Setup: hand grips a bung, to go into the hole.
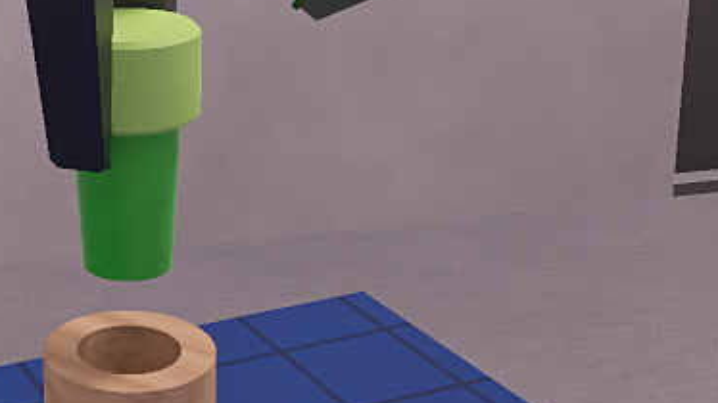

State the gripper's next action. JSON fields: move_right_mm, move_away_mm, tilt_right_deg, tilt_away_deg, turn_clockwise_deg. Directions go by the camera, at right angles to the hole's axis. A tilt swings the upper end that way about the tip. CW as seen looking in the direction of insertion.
{"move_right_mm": 0.1, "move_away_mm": 0.0, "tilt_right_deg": 0, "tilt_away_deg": 0, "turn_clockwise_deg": 0}
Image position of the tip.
(127, 262)
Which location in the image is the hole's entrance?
(129, 349)
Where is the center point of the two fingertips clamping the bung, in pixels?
(111, 140)
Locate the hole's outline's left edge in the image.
(77, 348)
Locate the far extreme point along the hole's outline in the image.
(128, 325)
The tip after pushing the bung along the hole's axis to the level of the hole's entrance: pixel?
(128, 349)
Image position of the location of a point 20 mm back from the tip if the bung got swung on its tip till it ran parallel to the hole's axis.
(126, 157)
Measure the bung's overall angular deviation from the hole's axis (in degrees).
0
